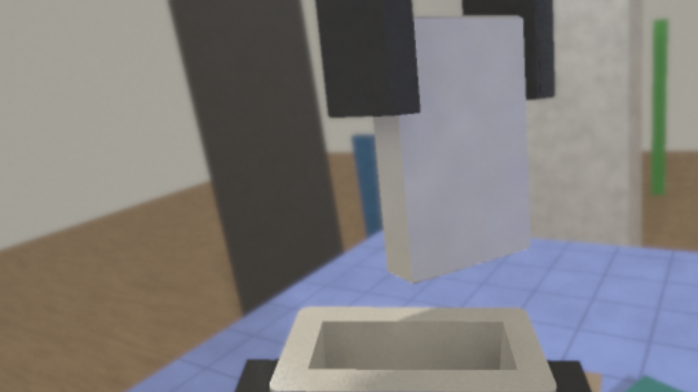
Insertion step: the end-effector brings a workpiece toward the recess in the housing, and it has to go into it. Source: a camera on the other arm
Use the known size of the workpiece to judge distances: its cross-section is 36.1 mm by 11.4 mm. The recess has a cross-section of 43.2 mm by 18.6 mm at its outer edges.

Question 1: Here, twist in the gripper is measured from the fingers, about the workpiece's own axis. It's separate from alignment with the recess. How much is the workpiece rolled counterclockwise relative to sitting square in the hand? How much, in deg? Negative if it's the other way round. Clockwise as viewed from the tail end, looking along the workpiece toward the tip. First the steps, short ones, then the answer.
Across its tip, its midline runs from (402, 278) to (513, 246)
Square in the fingers, that would run from (407, 280) to (507, 244)
So it's rolled about 8° clockwise
Answer: -8

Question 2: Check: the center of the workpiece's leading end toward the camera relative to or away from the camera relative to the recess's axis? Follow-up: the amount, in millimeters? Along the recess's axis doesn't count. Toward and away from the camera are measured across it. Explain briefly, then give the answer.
Tip at (461, 261), recess at (412, 343)
Gap along the axis ≈ 11.6 mm
Pushed straight in, it lands at (460, 302)
Its miss has a component of 42.8 px away from the camera
Scale that way ≈ 2.24 px/mm
Offset = 42.8 / 2.24 = 19.1 mm
Answer: 19.1 mm away

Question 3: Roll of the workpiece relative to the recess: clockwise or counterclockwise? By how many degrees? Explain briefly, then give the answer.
Across its tip, its midline runs from (402, 278) to (513, 246)
Matched to the recess, that would run from (392, 266) to (531, 256)
So it's rolled about 33° counterclockwise
Answer: 33° counterclockwise

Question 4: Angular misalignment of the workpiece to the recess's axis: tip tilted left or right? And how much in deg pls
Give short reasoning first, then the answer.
Tip at (461, 261)
50 mm back along its center line: (448, 53)
If it were straight, that would be at (468, 52)
The difference has a component of 19.0 px left
At about 4.49 px/mm, that's 19.0 / 4.49 = 4.2 mm
Its tail end leans asin(4.2 / 50) = 5° that way, so its tip points right
Answer: 5° right

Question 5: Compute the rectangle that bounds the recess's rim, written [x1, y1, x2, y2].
[307, 321, 517, 370]

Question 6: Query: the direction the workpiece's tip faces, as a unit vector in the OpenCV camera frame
[0.08, 0.98, 0.20]

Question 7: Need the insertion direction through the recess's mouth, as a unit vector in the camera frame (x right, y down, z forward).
[0.01, 0.95, 0.32]

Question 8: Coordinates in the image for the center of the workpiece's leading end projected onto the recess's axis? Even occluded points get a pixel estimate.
(412, 297)

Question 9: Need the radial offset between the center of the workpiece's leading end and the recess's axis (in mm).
22.2
